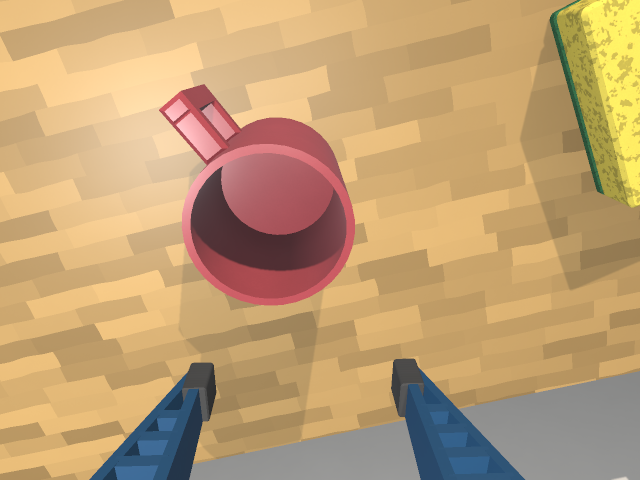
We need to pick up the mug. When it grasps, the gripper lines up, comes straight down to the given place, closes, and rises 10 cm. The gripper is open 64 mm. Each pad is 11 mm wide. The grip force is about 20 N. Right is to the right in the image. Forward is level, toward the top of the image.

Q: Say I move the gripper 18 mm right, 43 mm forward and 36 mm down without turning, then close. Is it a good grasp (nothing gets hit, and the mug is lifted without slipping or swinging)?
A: No
